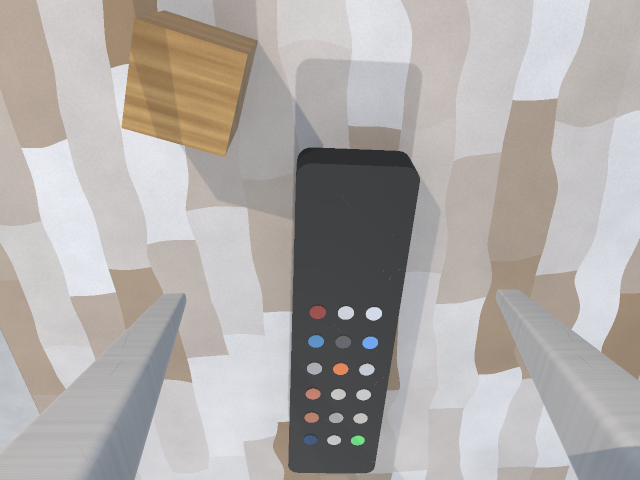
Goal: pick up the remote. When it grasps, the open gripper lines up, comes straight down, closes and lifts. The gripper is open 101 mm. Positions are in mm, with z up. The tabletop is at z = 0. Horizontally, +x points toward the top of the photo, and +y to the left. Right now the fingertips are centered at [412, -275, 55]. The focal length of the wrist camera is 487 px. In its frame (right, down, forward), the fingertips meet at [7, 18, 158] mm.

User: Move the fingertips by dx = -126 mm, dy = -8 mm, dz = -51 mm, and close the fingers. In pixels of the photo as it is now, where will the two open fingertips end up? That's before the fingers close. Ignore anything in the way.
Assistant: [253, 433] and [439, 430]

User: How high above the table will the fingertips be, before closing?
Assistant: 4 mm

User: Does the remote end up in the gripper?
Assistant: Yes

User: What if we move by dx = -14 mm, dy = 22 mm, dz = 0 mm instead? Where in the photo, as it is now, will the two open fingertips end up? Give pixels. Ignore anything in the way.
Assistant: [125, 332] and [424, 329]

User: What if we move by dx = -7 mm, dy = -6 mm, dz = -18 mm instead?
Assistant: [216, 284] and [492, 281]
